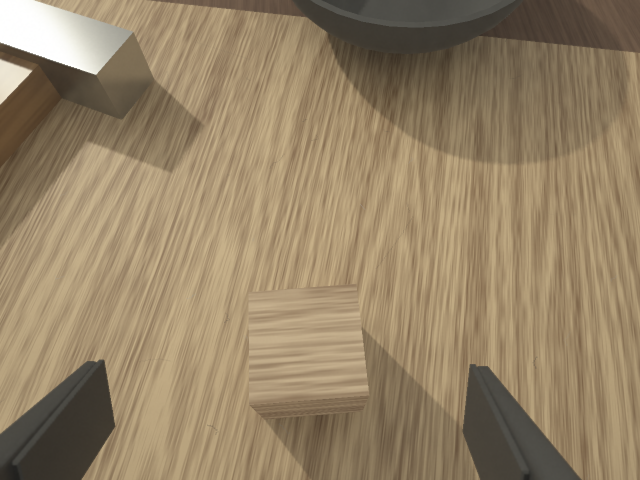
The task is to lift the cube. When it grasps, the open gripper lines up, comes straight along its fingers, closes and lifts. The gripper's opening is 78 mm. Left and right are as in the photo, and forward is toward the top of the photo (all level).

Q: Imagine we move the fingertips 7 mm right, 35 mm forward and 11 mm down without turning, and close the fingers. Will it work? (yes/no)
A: no

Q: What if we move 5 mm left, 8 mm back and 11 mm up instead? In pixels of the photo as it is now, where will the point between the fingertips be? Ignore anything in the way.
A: [253, 430]

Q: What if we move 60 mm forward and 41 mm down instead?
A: [301, 238]

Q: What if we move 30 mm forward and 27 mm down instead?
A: [297, 307]
